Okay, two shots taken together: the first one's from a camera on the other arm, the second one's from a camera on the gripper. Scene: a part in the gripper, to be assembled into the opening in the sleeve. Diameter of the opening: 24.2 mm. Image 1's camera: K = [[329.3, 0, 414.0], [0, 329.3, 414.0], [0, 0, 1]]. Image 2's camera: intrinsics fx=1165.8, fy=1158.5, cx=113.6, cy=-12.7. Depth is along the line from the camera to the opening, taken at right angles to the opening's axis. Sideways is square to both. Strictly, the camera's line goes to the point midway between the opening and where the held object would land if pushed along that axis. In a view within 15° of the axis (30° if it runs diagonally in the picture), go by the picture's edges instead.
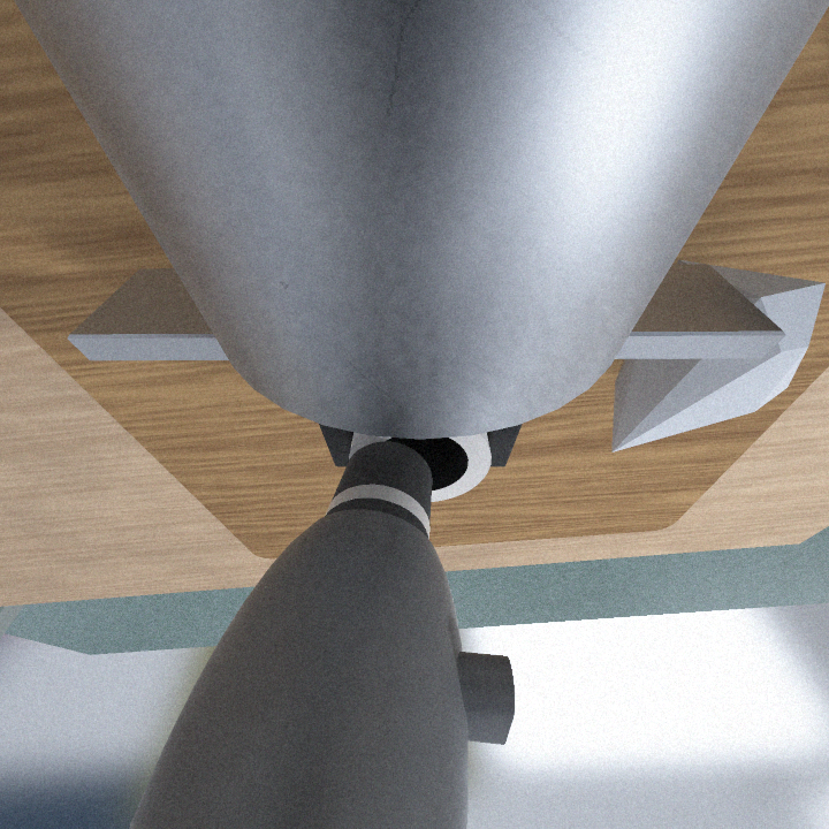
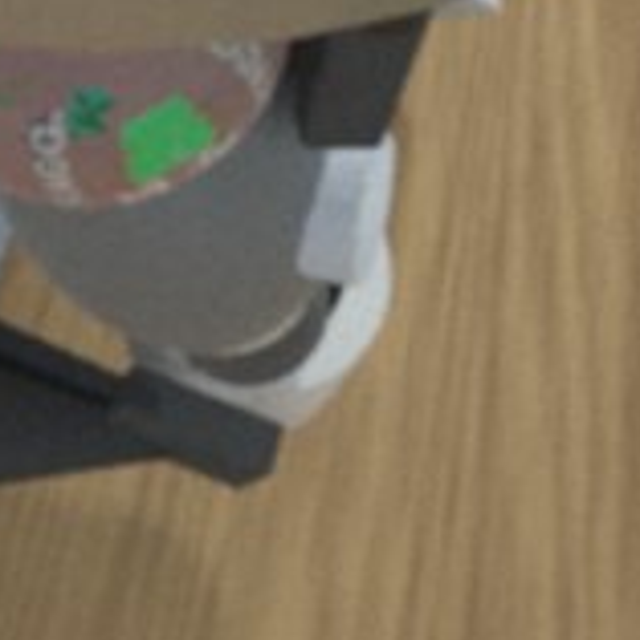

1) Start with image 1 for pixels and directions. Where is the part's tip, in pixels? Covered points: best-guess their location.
[389, 475]
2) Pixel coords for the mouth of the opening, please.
[420, 464]
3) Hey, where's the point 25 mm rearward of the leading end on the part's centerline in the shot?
[368, 563]
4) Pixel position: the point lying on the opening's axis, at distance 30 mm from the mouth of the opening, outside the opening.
[420, 594]
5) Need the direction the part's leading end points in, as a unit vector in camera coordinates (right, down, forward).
[0.08, -0.47, 0.88]
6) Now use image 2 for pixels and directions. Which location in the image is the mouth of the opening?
[257, 259]
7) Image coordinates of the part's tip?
[249, 306]
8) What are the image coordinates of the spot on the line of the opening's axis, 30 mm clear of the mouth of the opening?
[288, 170]
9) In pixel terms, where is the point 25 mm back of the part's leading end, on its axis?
[211, 235]
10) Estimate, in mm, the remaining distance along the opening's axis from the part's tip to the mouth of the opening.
3 mm
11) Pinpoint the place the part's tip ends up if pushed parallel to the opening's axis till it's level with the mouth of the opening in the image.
[246, 312]
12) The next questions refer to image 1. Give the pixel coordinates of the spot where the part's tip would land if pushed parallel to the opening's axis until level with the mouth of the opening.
[390, 466]
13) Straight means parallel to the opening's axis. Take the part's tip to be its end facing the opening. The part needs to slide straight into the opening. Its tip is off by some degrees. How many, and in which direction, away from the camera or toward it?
15 degrees, away from the camera.
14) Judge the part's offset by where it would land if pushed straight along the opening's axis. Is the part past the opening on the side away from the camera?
Yes
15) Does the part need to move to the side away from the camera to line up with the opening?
No
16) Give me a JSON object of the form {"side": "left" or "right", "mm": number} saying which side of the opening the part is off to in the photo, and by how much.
{"side": "left", "mm": 8}
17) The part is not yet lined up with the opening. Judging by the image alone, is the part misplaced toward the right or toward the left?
Toward the left
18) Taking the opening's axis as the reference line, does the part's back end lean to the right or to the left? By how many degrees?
5 deg left
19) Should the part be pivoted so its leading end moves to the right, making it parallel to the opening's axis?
No
